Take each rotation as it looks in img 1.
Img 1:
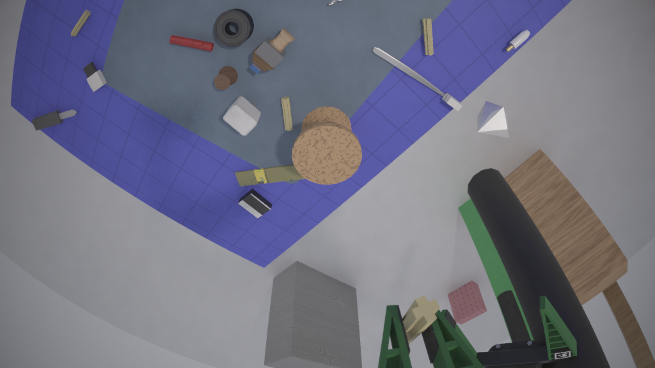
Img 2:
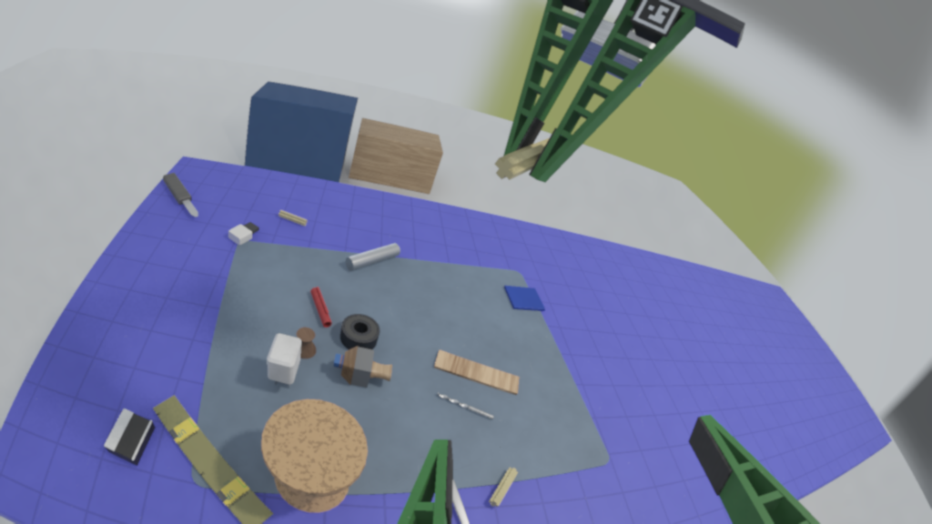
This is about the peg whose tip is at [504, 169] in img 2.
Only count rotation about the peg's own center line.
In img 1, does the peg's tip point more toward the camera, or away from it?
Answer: away
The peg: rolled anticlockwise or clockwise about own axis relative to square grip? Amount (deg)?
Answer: anticlockwise, 18°
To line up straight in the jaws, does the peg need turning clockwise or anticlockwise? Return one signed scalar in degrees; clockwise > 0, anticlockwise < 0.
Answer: 18
